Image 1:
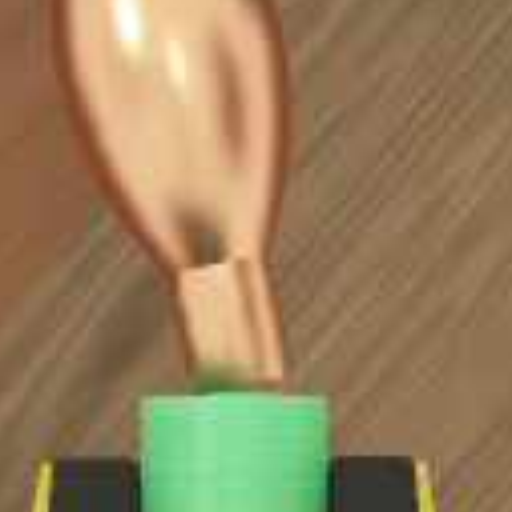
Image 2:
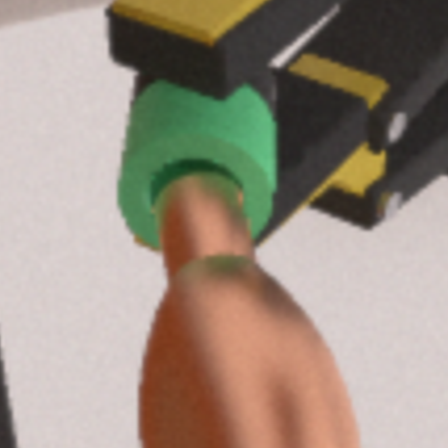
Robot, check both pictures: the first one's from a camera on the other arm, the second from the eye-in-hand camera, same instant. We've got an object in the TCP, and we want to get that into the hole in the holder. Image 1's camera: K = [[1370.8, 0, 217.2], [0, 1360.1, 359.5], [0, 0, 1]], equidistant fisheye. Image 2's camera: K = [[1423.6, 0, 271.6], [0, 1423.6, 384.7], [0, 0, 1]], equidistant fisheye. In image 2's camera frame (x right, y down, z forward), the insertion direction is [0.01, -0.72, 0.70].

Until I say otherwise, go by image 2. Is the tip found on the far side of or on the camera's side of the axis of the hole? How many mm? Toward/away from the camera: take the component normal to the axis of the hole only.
1.0 mm to the camera's side
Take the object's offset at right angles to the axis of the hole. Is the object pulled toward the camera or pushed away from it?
pulled
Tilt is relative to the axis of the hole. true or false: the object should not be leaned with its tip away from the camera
false
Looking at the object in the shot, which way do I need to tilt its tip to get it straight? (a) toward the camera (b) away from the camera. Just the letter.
b
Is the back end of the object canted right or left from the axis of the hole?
Right
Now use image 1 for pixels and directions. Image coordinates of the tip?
(242, 380)
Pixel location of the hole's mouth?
(233, 398)
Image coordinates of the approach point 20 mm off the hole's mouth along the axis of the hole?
(232, 202)
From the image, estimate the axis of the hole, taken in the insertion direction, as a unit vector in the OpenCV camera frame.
[0.00, 1.00, -0.07]
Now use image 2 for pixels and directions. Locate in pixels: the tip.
(197, 201)
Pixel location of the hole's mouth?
(194, 197)
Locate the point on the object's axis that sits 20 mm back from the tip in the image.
(227, 340)
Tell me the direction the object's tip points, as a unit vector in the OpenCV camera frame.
[-0.20, -0.83, 0.52]
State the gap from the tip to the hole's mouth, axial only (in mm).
1.8
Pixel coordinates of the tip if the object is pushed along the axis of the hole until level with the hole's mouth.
(198, 191)
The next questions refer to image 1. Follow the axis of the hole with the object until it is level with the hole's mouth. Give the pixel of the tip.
(242, 398)
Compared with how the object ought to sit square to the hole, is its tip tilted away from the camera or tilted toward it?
Away from the camera
